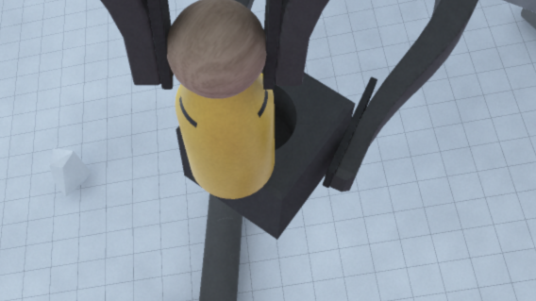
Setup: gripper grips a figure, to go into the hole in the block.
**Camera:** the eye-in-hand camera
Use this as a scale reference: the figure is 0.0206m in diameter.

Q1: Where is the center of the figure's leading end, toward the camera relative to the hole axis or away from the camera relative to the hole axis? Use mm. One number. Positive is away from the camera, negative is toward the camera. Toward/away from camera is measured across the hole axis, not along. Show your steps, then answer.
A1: Leading end at [232, 159], hole at [254, 116]
Gap along the axis ≈ 8.6 mm
Pushed straight in, it lands at [232, 173]
Its miss has a component of 57.3 px toward the camera
Scale that way ≈ 3.51 px/mm
Offset = 57.3 / 3.51 = 16.3 mm
So: -16.3
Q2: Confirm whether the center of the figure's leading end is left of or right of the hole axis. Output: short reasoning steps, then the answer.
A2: Leading end at [232, 159], hole at [254, 116]
Gap along the axis ≈ 8.6 mm
Pushed straight in, it lands at [232, 173]
Its miss has a component of 21.6 px left
Scale that way ≈ 3.87 px/mm
Offset = 21.6 / 3.87 = 5.6 mm
So: Left
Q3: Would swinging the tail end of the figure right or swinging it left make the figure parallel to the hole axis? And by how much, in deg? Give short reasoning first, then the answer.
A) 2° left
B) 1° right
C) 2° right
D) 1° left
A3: Leading end at [232, 159]
50 mm back along its center line: [217, 53]
If it were straight, that would be at [228, 50]
The difference has a component of 10.5 px left
At about 5.4 px/mm, that's 10.5 / 5.4 = 1.9 mm
Its tail end leans asin(1.9 / 50) = 2° that way, so its leading end points right
So: C
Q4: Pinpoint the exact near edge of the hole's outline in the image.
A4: [254, 155]
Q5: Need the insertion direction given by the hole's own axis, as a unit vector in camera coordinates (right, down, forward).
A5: [0.02, 0.45, 0.89]
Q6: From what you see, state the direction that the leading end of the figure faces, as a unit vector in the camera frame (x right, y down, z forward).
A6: [0.06, 0.43, 0.90]
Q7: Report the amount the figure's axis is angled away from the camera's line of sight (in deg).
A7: 23°
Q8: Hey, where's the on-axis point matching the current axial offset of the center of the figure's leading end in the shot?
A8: [254, 100]
